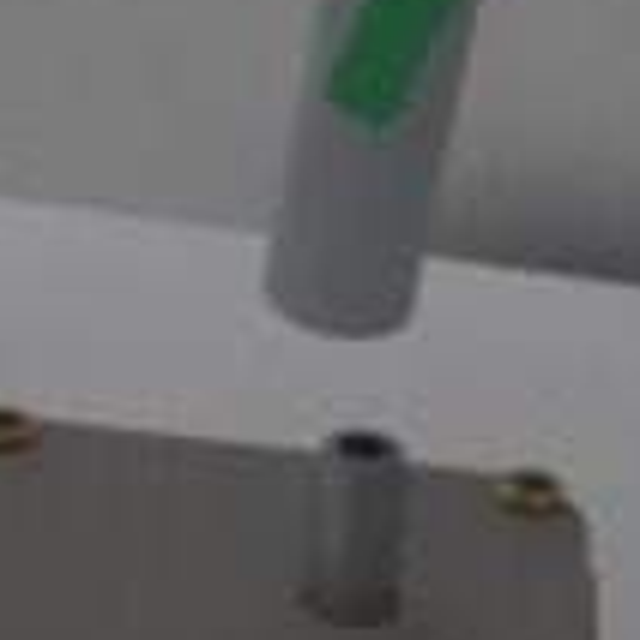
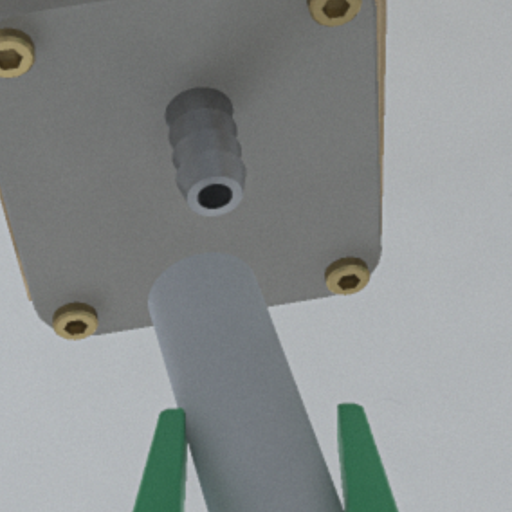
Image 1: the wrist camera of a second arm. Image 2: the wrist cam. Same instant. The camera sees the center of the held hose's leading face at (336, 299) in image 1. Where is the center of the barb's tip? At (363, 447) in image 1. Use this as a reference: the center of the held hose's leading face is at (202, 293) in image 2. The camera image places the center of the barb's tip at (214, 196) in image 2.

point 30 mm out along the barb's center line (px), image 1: (391, 127)
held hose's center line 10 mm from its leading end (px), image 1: (356, 200)
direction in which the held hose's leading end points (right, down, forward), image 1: [-0.16, 0.91, 0.38]
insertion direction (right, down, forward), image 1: [-0.07, 0.96, 0.27]
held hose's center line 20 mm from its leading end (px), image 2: (242, 412)
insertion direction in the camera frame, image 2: [-0.15, -0.72, 0.67]
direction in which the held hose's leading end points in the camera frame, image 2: [-0.24, -0.63, 0.74]
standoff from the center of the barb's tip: 12 mm
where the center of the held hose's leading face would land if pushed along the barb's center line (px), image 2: (189, 220)
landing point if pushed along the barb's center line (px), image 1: (326, 424)
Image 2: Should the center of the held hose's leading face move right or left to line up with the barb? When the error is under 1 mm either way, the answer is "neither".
right
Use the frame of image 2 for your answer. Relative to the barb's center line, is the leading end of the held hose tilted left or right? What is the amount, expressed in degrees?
left, 6°
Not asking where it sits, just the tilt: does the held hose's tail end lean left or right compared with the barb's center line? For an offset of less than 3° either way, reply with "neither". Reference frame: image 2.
right
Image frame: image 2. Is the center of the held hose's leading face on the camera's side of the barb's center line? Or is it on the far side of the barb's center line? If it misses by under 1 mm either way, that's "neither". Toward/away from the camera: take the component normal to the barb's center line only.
far side
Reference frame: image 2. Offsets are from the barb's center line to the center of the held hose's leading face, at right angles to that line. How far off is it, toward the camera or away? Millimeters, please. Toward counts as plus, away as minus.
-4 mm
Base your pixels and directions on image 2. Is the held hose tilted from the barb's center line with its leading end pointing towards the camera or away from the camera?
away
